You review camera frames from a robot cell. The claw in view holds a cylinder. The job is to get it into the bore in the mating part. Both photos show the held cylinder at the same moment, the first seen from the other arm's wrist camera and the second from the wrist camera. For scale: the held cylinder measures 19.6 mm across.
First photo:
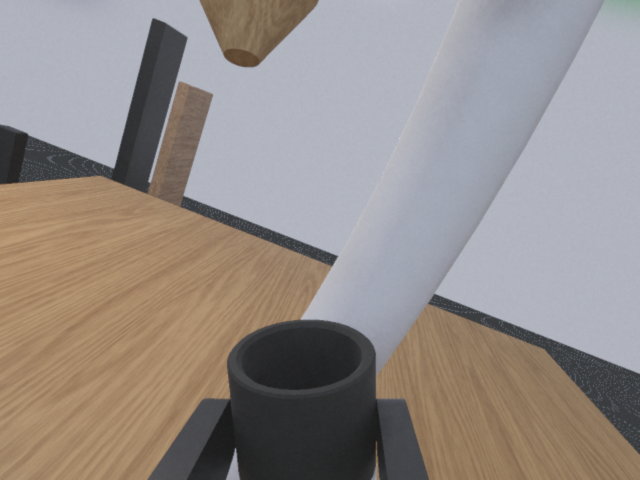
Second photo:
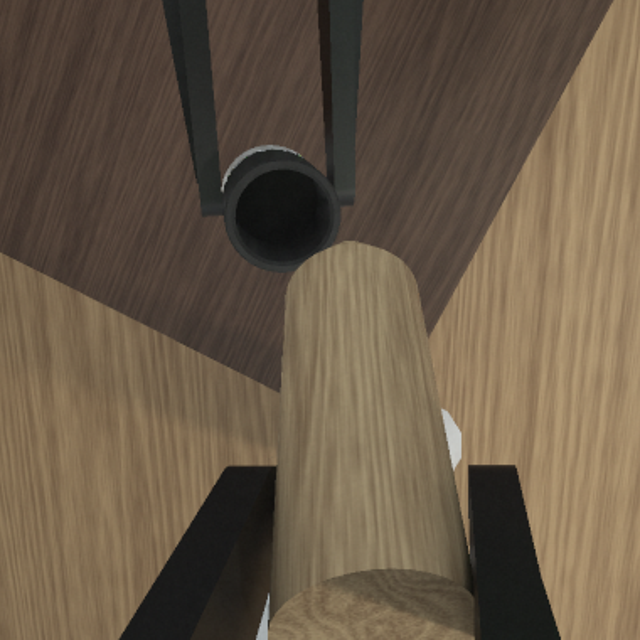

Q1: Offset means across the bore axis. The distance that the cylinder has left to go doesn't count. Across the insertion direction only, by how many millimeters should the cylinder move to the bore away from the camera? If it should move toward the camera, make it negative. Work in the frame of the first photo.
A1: +1 mm
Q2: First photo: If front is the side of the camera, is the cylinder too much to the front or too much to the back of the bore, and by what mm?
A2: Too much to the front, 1 mm.
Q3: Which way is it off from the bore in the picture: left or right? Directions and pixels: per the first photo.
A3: Left
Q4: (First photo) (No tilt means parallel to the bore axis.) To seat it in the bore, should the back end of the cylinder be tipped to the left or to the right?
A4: left
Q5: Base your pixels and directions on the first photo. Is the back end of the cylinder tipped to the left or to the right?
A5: right
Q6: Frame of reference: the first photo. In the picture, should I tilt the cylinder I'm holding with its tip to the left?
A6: No
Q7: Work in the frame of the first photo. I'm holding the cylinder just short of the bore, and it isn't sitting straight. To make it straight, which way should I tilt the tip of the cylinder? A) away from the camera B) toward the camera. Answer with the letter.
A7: A
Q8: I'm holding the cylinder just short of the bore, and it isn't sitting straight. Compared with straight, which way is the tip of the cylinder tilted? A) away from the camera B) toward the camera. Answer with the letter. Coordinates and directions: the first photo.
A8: B
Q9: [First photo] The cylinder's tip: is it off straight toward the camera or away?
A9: Toward, by 19°.
